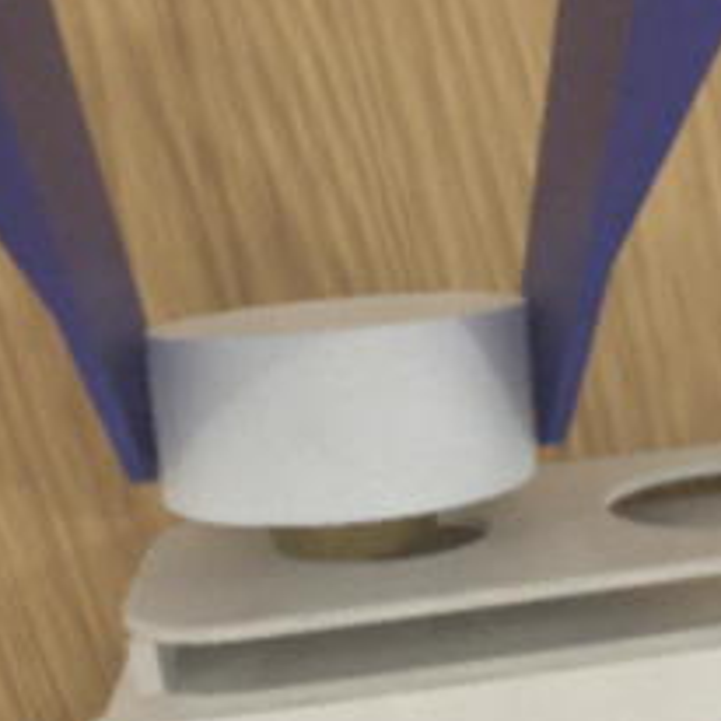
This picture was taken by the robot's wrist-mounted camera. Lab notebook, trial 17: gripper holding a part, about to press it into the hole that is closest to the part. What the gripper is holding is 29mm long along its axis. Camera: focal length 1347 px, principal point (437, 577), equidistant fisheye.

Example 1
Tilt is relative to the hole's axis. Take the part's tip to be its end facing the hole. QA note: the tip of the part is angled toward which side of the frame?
Left
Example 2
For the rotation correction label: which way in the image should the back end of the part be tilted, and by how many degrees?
Left, 3°
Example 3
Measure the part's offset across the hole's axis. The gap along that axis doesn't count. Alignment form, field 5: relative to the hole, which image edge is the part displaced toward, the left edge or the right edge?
Left edge
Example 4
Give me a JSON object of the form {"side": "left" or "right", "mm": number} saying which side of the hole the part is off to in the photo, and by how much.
{"side": "left", "mm": 6.5}
